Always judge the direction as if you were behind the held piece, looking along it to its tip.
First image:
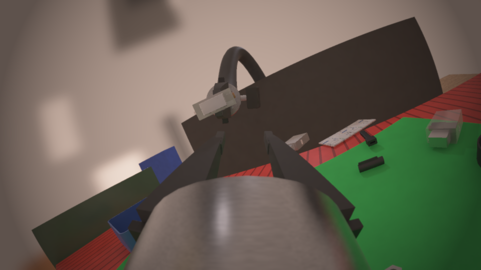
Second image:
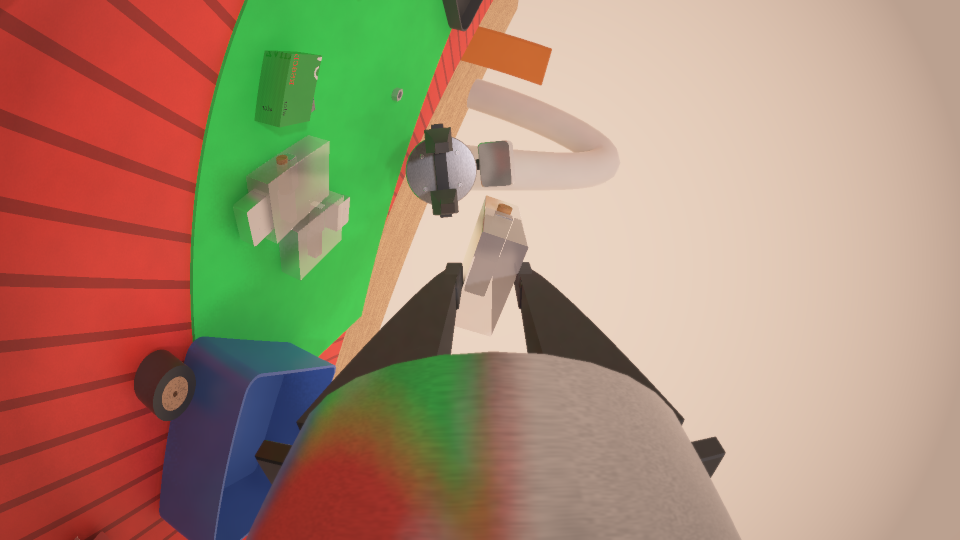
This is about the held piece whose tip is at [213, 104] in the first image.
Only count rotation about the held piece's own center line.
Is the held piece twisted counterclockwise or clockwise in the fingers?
clockwise

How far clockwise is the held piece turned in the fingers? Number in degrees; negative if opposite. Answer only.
19
